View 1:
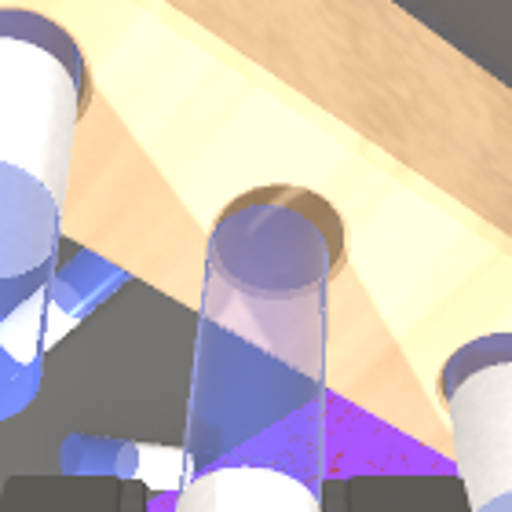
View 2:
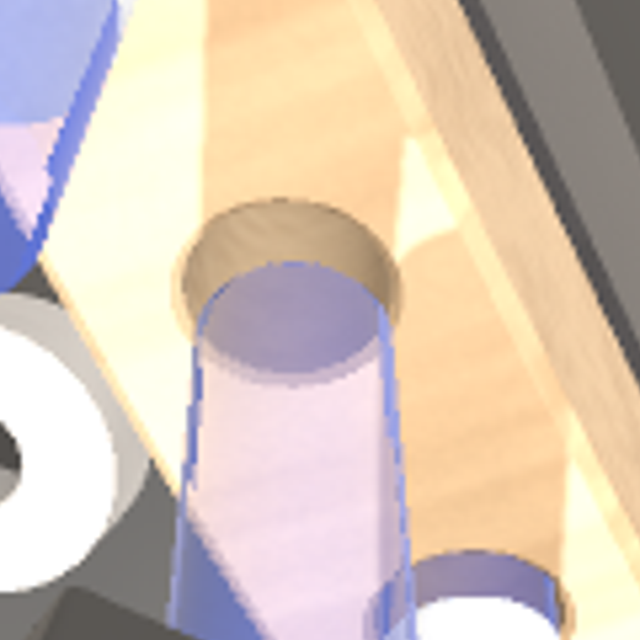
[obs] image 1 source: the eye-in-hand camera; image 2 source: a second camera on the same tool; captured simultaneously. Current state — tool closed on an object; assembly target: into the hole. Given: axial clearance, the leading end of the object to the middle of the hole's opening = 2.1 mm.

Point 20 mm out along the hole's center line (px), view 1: (284, 391)
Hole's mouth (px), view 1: (279, 243)
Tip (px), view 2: (293, 332)
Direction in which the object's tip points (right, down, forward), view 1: [0.06, -0.72, 0.70]
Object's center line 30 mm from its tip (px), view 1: (250, 491)
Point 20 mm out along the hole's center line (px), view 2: (260, 503)
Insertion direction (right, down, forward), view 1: [0.00, -0.71, 0.70]
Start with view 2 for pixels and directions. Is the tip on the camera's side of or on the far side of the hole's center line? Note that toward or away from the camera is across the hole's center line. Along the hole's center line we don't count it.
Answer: Far side
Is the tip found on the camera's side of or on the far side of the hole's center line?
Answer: Far side
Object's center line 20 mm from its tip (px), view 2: (292, 556)
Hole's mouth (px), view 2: (285, 296)
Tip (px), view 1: (268, 250)
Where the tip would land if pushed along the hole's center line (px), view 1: (267, 236)
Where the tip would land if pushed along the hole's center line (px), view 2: (295, 314)
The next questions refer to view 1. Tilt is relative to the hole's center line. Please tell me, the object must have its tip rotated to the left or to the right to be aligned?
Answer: To the left.
